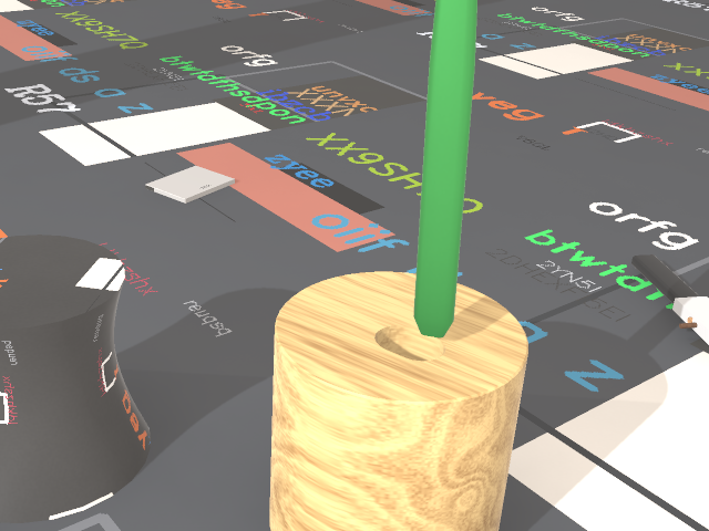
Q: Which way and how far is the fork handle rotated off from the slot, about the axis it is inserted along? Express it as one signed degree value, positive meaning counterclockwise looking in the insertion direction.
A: +19°
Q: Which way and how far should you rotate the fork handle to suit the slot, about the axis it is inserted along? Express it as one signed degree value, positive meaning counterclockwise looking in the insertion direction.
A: -19°
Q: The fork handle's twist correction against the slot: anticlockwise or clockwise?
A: The twist correction is clockwise.
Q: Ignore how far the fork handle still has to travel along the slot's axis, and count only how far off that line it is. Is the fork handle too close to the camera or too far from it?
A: Too close
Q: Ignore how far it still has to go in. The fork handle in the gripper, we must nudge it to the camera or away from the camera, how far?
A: Away from the camera, 0.7 mm.
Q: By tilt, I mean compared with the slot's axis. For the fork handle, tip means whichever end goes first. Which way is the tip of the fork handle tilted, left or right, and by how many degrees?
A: Right, 2 degrees
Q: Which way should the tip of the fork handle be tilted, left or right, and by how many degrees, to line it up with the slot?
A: Left, 2 degrees
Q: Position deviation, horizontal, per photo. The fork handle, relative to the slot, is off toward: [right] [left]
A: Right
